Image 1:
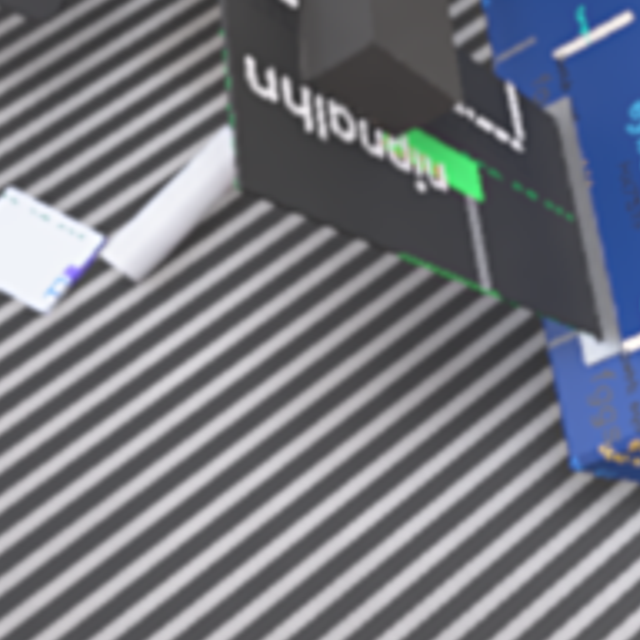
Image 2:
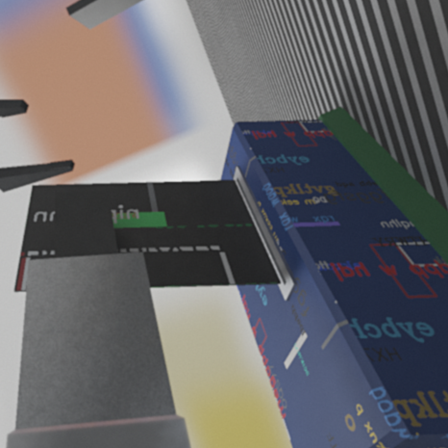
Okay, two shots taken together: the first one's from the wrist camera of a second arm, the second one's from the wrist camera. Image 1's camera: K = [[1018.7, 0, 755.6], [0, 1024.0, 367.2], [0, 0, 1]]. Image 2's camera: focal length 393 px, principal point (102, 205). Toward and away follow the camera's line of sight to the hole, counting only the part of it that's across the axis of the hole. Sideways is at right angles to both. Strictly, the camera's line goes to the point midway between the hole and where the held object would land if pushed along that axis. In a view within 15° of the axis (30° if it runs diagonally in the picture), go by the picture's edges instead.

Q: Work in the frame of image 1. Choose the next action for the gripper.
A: It's lined up and straight, so guide it straight in.
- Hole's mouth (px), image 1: (576, 225)
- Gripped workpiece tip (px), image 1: (575, 223)
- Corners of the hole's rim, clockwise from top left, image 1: (549, 120), (557, 116), (604, 339), (596, 343)
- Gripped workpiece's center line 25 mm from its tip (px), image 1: (500, 180)
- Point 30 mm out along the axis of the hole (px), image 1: (485, 173)
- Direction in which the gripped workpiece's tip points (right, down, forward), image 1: [0.41, 0.20, 0.89]
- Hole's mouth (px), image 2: (257, 223)
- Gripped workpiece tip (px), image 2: (254, 224)
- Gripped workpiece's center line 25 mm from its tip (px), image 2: (188, 226)
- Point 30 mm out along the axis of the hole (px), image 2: (177, 226)
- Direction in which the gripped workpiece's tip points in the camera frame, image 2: [1.00, -0.03, 0.01]
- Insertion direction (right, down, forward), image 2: [1.00, -0.03, 0.01]
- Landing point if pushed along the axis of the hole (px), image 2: (257, 224)
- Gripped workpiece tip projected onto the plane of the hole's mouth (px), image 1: (577, 225)
